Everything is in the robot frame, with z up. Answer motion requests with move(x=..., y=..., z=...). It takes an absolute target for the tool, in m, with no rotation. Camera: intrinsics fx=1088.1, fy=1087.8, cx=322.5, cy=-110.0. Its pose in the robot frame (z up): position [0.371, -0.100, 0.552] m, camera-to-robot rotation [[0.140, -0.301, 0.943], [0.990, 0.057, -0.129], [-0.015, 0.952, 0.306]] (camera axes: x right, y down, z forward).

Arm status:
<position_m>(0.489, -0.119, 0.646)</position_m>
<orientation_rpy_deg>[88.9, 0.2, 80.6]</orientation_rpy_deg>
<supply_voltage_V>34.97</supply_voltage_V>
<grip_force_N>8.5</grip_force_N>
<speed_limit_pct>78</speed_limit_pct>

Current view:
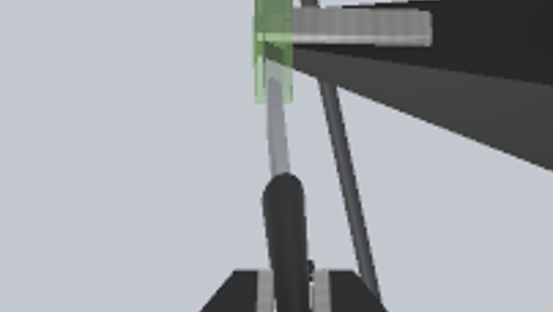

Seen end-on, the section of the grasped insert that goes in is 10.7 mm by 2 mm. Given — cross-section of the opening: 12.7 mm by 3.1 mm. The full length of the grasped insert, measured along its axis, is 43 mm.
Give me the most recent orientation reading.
[88.9, 0.2, 80.6]
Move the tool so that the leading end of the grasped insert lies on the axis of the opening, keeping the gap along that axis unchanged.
move(x=0.488, y=-0.119, z=0.643)
